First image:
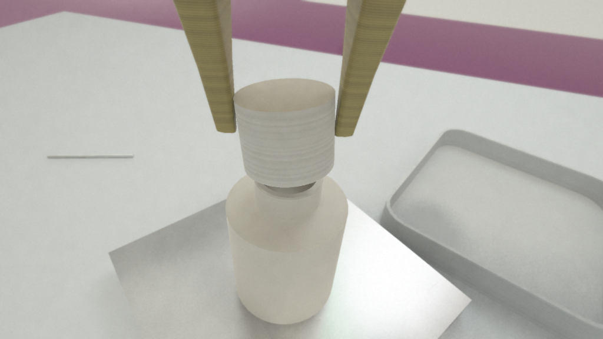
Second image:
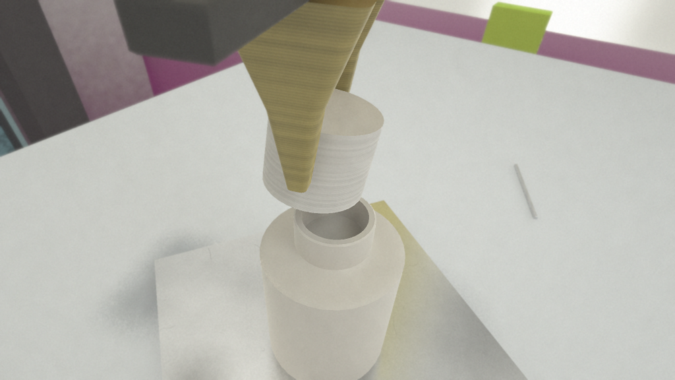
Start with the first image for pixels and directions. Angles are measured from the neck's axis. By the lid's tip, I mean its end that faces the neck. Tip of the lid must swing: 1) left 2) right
1
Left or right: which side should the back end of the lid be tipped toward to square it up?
Right
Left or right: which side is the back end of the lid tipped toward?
Left
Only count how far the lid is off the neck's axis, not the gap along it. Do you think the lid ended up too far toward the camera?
Yes
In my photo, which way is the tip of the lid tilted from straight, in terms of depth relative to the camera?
Toward the camera
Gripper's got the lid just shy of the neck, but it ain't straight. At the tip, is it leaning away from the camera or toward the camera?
Toward
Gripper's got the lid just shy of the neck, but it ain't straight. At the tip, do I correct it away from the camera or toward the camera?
Away
